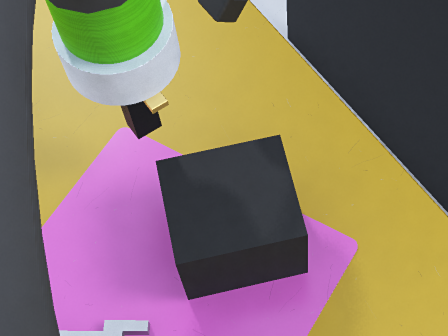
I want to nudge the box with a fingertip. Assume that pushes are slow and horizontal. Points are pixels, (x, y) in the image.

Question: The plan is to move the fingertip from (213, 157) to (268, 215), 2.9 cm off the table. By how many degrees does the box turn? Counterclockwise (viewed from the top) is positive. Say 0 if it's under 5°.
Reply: -28
